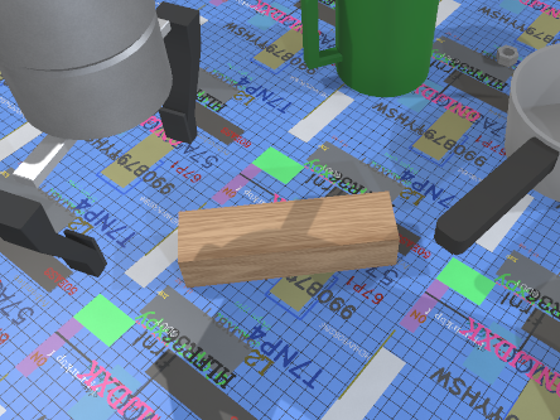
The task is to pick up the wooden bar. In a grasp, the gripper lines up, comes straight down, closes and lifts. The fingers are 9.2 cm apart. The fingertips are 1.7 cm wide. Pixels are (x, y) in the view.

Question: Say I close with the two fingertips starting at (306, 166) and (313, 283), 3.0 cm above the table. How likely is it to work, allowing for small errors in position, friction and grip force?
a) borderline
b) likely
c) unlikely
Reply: a
